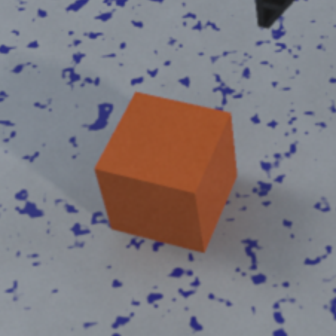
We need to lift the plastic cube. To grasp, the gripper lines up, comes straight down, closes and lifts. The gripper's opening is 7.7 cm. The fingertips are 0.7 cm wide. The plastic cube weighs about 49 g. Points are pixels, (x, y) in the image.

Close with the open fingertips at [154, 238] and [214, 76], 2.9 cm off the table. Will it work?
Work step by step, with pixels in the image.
Way in: clear.
The fingers overlap it by 0.9 cm from their tips.
Width at the pads: 3.7 cm
Once gripped, the pads press on it head-on.
Weight: about 49 g
Center of mass: [169, 172], 0.7 cm horizontally from the middle of where it's gripped
The pads can hold that.
Answer: Yes.
